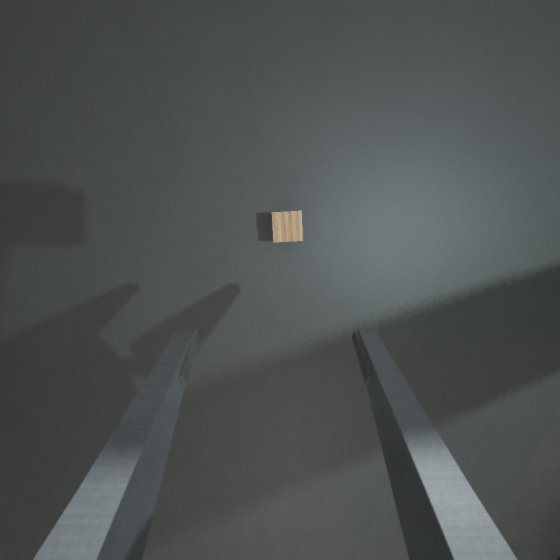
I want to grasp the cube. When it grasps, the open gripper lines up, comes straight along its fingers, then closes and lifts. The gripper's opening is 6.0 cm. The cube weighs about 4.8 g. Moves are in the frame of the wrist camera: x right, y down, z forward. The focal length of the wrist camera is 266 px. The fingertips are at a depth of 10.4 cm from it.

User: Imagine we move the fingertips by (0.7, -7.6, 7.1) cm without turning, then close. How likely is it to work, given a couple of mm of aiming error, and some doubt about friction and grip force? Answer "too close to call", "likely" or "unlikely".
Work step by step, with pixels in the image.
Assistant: Open fingertips: (242, 195) and (334, 196)
Their height above the table: 2.1 cm
Way in: clear.
Between the pads: nothing. They close 0.6 cm to the side of it.
Answer: unlikely

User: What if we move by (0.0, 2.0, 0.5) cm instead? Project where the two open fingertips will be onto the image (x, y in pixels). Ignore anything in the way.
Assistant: (202, 380) and (349, 379)

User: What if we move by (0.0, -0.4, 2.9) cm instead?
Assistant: (216, 314) and (337, 314)

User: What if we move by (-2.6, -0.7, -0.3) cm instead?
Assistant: (126, 317) and (286, 317)

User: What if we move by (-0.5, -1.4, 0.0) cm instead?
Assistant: (186, 298) and (340, 298)
